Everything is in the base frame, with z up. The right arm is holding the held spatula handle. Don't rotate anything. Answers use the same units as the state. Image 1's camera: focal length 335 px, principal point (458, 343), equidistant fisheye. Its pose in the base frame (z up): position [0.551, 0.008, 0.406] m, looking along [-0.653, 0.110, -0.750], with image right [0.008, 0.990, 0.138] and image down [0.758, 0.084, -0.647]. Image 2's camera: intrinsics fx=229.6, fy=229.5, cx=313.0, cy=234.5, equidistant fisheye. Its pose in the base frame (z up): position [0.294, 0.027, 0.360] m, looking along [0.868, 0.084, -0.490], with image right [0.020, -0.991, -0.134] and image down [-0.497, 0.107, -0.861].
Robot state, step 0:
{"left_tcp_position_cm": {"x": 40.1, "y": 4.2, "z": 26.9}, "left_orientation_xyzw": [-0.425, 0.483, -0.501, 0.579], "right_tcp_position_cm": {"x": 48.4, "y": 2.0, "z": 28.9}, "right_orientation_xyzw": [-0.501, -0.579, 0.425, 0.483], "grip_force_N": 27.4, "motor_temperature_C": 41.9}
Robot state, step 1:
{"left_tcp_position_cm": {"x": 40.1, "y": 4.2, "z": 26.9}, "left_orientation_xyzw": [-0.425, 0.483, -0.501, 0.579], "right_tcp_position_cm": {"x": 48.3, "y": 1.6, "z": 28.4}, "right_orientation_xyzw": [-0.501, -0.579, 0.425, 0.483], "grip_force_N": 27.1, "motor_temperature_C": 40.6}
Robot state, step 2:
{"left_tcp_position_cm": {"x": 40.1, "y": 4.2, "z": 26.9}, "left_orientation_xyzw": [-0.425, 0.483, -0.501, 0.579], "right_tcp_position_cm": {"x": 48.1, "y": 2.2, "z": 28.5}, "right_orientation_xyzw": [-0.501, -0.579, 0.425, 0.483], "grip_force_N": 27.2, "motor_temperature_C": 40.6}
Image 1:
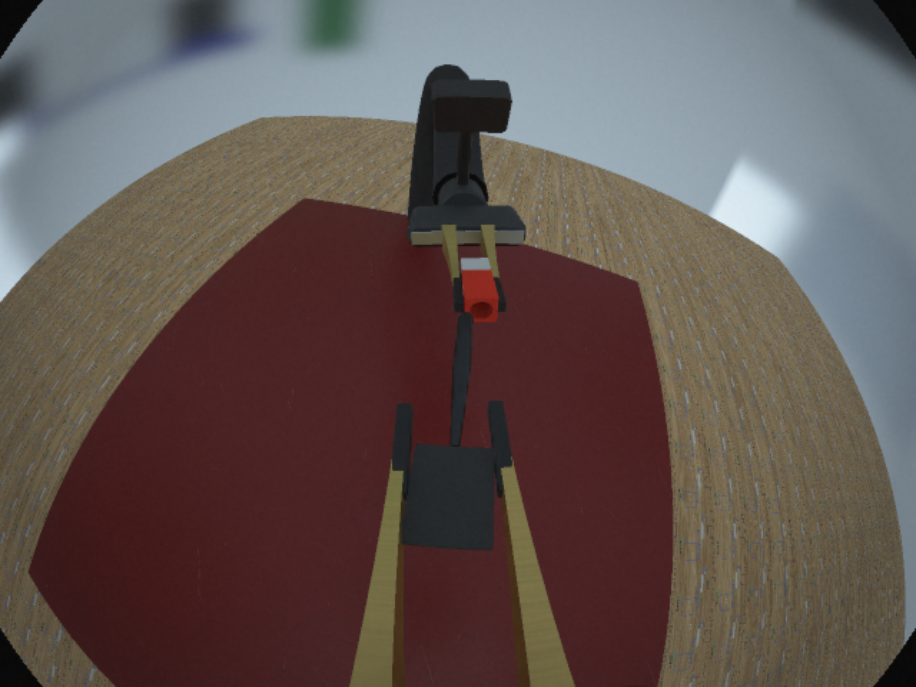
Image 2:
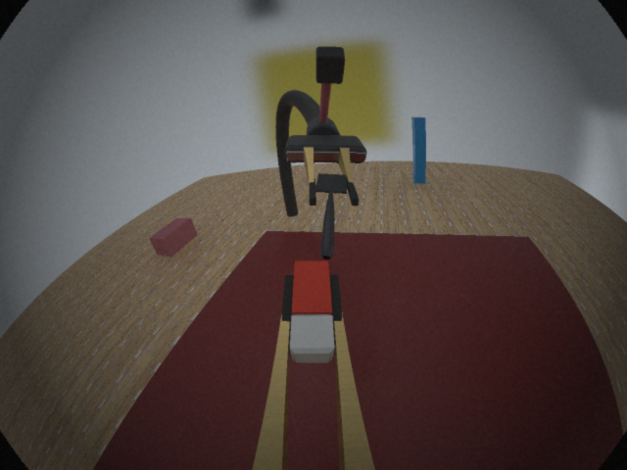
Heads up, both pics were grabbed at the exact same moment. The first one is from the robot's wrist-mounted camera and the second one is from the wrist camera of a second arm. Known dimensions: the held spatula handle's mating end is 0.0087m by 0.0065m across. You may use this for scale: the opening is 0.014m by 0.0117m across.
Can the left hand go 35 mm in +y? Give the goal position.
{"x": 40.1, "y": 7.7, "z": 26.9}

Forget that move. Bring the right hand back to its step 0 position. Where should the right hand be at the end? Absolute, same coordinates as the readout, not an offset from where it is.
{"x": 48.4, "y": 2.0, "z": 28.9}

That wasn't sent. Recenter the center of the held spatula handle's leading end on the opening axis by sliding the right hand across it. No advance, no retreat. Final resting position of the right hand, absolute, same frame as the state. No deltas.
{"x": 48.1, "y": 3.2, "z": 28.4}
